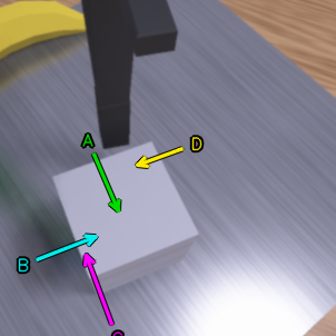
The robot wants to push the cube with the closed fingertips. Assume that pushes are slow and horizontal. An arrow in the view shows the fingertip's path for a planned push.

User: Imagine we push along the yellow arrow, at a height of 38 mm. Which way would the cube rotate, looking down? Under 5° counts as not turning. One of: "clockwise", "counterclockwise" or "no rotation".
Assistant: counterclockwise
